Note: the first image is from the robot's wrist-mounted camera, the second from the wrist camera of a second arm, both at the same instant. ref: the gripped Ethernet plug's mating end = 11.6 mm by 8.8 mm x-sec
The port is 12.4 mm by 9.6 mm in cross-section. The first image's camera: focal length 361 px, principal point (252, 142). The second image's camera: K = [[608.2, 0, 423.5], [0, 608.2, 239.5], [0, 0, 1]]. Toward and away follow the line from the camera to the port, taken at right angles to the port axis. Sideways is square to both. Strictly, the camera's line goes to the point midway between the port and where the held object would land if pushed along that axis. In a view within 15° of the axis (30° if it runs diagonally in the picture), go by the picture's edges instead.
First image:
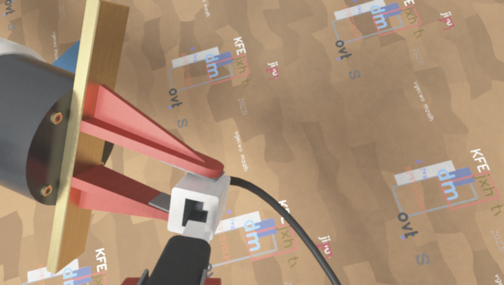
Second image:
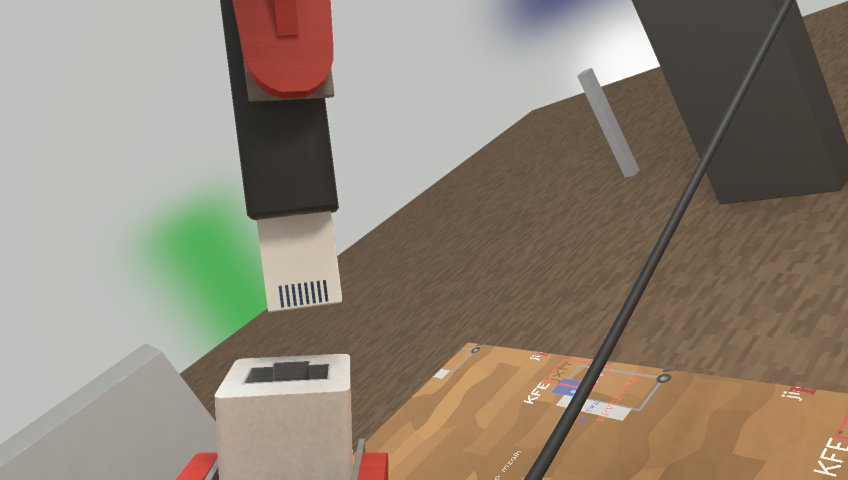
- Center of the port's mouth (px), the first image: (192, 214)
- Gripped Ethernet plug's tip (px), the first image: (195, 235)
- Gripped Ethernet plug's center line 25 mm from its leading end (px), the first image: (181, 272)
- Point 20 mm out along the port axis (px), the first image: (175, 240)
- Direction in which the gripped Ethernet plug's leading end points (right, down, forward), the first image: [0.00, -0.19, 0.98]
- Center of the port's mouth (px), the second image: (288, 373)
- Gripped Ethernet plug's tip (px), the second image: (306, 305)
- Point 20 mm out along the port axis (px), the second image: (283, 247)
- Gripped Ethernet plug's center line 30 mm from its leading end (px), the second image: (283, 124)
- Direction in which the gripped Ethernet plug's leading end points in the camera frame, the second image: [0.12, 0.99, 0.00]
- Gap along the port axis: 9.8 mm
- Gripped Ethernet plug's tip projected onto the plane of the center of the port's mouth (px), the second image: (308, 363)
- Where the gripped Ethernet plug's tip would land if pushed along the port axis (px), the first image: (202, 223)
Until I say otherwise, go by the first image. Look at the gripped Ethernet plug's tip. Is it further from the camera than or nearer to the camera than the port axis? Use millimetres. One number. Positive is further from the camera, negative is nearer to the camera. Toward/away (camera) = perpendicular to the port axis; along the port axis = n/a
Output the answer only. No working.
+1.2
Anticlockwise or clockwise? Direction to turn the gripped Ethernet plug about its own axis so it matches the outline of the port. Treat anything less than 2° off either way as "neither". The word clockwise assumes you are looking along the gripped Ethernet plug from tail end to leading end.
neither
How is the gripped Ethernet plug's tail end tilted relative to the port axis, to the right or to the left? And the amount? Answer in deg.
Right, 4°
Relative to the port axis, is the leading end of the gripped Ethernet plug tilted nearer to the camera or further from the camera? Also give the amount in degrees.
Further, 8°
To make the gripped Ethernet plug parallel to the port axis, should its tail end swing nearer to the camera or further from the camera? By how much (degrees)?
Further, 8°
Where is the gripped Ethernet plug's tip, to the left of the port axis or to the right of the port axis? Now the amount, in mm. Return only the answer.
Right, 5.1 mm
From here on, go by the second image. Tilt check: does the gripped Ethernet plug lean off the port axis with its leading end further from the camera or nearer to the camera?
Nearer
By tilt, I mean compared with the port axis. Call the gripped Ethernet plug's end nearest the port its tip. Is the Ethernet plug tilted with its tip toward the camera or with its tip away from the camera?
It's tilted 7° with its tip toward the camera.
